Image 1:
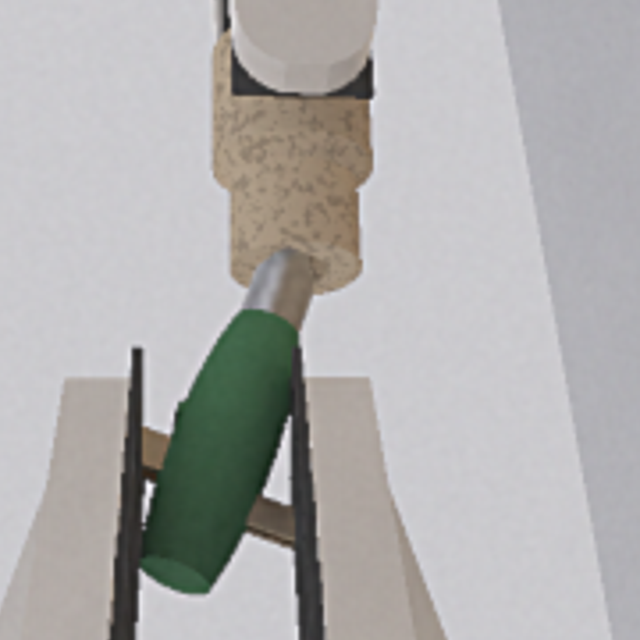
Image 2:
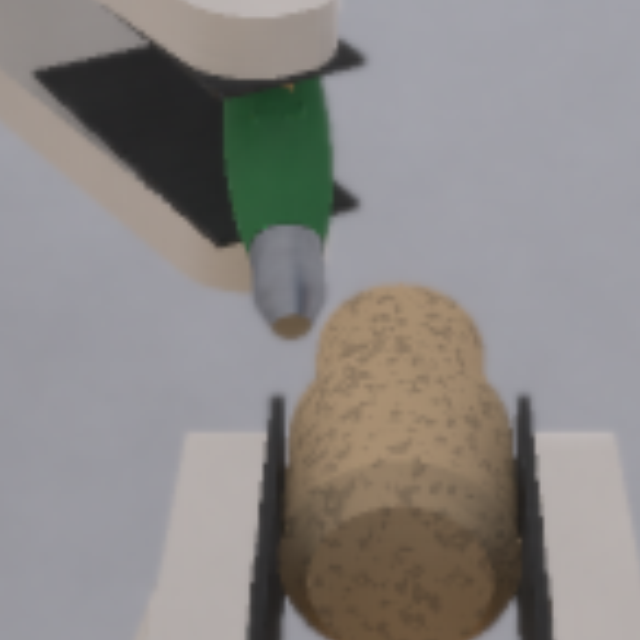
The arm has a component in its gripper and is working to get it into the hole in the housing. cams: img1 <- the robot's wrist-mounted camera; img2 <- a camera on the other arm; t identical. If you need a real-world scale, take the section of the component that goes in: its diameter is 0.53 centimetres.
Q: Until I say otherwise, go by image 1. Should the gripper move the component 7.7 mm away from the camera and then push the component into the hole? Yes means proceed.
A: No. Tilt the component's rear end 19 deg right and 8 deg away from the camera, pivoting on its tip. Then make that move, and guide it straight in.
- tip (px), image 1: [293, 257]
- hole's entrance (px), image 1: [295, 269]
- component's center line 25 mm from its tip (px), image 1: [193, 527]
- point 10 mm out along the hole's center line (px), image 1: [298, 378]
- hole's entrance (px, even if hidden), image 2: [400, 356]
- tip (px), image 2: [292, 327]
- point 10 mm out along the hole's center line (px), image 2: [400, 280]
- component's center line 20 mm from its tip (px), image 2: [276, 119]
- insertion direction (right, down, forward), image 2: [0.00, 0.40, -0.92]
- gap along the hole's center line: 2.4 mm
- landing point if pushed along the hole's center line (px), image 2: [290, 346]
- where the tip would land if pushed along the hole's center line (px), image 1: [293, 231]
